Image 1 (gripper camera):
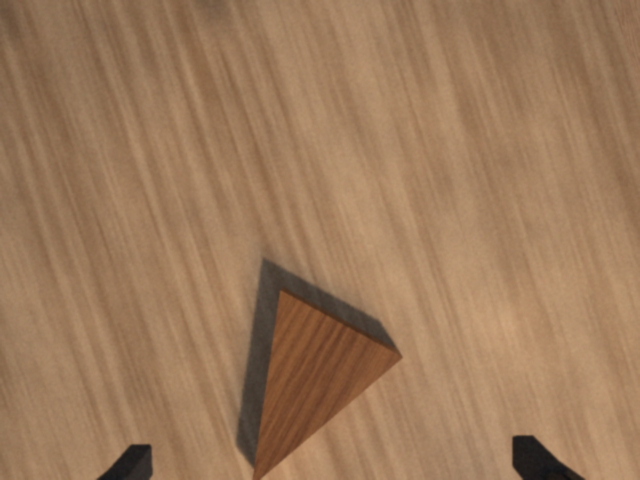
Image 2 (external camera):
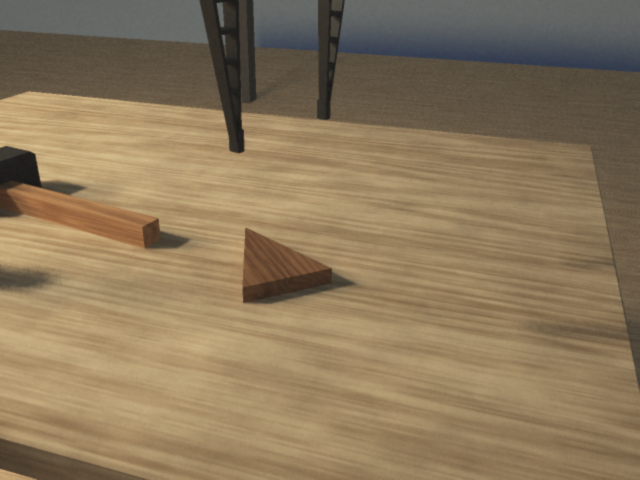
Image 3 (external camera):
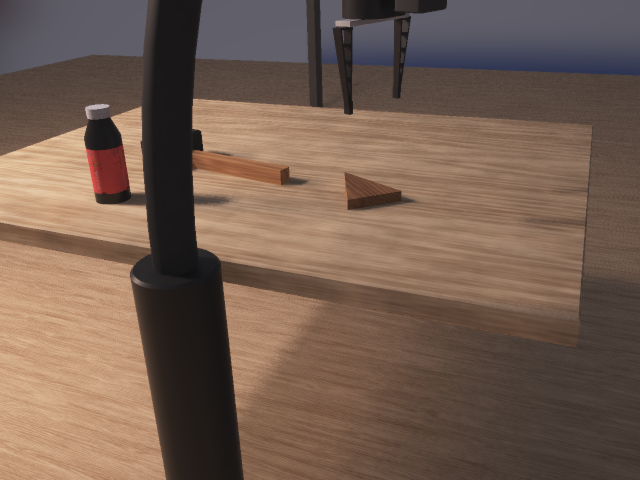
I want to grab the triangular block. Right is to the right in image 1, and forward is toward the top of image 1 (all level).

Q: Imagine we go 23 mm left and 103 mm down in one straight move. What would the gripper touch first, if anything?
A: Nothing
